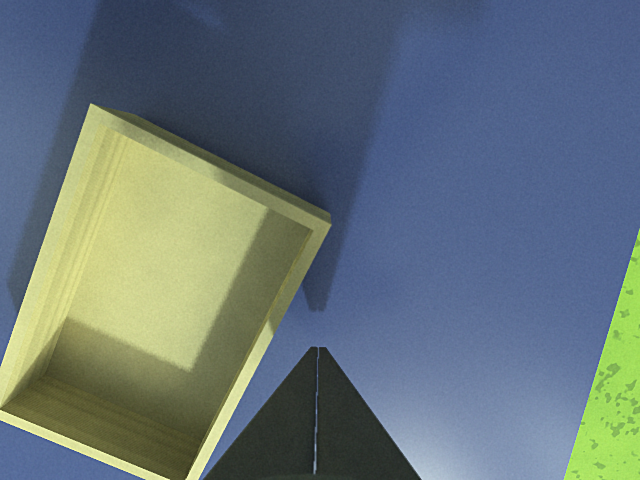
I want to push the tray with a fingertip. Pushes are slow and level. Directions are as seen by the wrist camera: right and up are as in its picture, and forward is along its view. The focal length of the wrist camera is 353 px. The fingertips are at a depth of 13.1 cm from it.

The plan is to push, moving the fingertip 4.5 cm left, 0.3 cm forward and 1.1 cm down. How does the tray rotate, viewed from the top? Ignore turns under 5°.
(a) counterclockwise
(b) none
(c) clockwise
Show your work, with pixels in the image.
The push goes from (318, 357) to (199, 383).
In the image, it goes mostly left.
The center of mass is at (167, 306). Projected to the push's height, it's at (163, 309).
The push's line passes below the center of mass.
Pushing left, below the center of mass, turns it clockwise.
Answer: c

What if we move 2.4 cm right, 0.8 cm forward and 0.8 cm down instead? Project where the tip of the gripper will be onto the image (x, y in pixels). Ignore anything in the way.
(377, 371)
